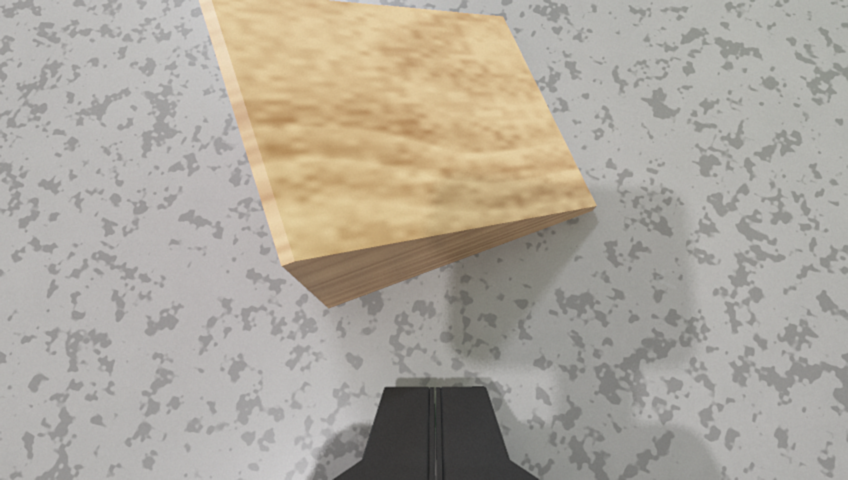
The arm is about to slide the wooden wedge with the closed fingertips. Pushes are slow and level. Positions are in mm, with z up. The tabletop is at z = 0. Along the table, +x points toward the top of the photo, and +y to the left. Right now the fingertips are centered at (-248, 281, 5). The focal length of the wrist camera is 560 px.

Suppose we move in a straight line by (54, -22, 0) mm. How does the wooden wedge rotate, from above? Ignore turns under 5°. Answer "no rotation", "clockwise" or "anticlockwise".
anticlockwise
